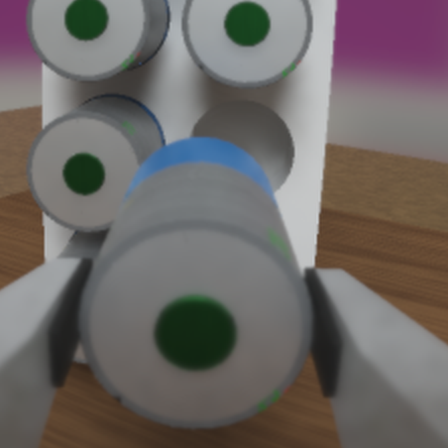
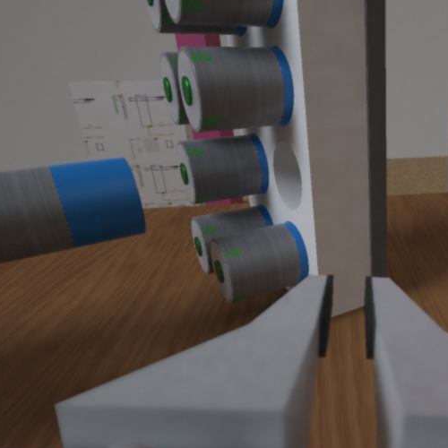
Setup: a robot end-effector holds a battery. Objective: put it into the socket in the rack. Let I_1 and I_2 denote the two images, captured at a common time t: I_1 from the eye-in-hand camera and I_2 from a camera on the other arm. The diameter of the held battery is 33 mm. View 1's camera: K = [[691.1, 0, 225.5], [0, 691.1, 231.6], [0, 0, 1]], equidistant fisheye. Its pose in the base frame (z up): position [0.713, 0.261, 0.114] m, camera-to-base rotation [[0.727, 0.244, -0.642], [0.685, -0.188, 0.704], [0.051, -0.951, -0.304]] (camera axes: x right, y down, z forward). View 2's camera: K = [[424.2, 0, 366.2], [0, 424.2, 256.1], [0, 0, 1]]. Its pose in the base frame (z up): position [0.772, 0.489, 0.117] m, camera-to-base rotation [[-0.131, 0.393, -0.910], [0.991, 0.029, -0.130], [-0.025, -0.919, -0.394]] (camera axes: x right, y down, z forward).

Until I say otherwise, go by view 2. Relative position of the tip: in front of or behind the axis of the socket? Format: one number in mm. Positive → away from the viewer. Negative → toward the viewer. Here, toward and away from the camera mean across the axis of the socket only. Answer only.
+7.7

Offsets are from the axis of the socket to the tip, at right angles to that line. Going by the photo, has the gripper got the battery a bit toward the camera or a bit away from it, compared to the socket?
A bit away from the camera, 7.7 mm.

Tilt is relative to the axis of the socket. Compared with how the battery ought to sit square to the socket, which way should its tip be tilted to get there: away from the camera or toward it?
Toward it

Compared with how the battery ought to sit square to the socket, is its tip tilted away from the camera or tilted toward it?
Away from the camera

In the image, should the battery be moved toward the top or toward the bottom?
Bottom

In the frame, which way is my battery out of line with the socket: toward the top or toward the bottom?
top
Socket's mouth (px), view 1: (240, 153)
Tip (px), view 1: (200, 210)
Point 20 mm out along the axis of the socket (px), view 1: (239, 166)
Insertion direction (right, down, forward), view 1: [0.04, -0.30, 0.95]
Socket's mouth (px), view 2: (286, 176)
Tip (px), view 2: (134, 196)
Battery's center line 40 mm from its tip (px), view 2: (18, 215)
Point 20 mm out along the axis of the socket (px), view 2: (247, 182)
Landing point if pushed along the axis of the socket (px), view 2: (280, 174)
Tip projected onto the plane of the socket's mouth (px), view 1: (215, 152)
